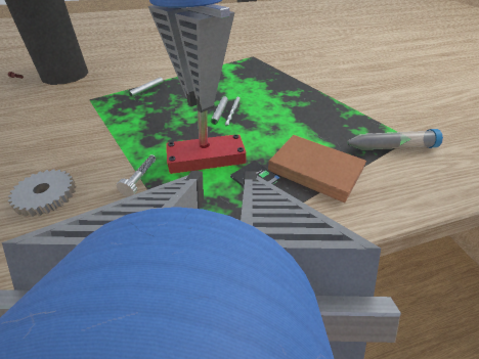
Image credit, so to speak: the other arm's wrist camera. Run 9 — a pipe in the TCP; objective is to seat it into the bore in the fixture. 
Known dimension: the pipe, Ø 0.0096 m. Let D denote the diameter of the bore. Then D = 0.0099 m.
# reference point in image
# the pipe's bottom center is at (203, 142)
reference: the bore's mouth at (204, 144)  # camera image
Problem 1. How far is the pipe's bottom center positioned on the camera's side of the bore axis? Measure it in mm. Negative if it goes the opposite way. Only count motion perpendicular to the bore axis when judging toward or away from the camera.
0.4

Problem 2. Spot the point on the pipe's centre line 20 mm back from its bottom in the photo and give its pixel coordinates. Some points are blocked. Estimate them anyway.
(202, 127)

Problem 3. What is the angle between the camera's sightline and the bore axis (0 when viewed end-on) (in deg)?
53.5

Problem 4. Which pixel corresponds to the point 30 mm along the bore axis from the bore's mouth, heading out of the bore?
(201, 121)

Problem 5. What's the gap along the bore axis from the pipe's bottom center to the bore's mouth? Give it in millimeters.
3.3 mm

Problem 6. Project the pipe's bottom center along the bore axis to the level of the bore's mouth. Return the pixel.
(203, 145)
